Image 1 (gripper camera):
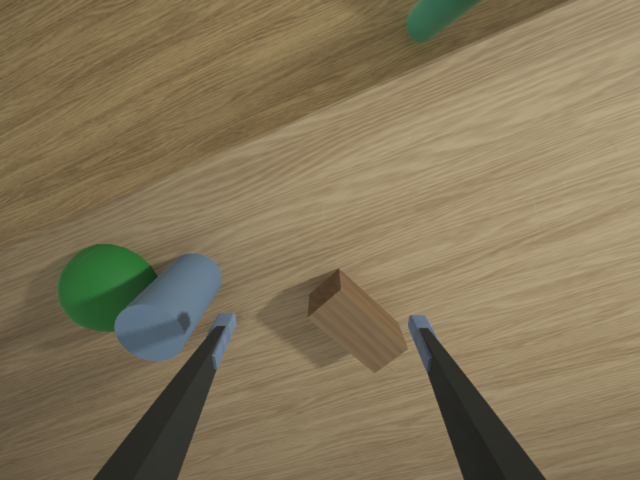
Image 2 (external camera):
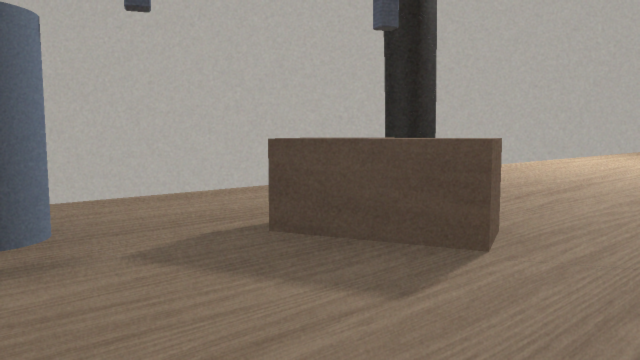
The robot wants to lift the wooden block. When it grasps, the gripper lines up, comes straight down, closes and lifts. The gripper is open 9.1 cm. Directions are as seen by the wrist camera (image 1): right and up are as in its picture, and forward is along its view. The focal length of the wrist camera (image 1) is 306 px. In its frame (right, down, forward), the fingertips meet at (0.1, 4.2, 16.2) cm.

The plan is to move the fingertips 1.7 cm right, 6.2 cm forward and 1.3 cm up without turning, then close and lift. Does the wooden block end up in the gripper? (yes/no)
no
